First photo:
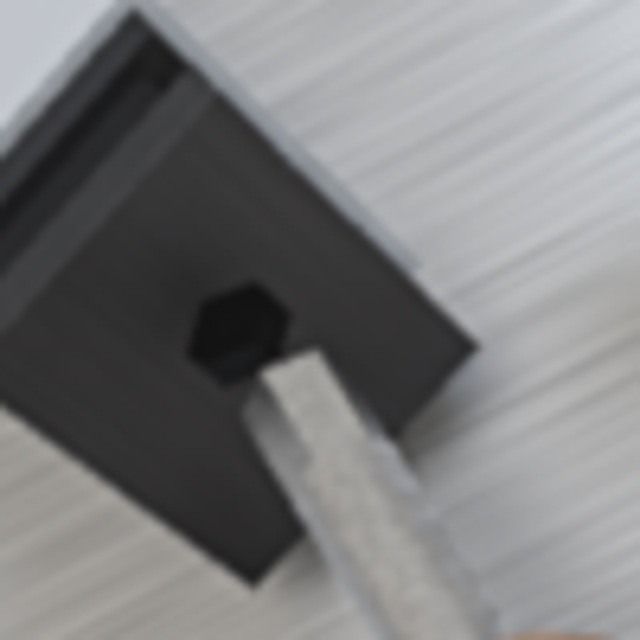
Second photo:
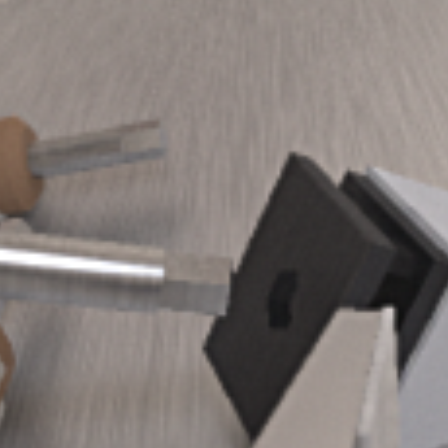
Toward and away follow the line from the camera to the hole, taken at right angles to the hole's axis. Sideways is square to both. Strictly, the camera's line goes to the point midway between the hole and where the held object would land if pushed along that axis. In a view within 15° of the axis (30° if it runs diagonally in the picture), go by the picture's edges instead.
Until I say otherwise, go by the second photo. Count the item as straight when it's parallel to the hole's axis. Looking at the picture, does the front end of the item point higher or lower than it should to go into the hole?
higher
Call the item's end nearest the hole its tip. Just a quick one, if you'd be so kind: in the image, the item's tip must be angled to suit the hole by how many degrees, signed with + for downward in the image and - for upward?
+7°
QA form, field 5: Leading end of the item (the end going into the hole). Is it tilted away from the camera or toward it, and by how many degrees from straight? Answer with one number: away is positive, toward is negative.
-15°
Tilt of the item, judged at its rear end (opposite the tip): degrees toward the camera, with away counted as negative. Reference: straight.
-15°
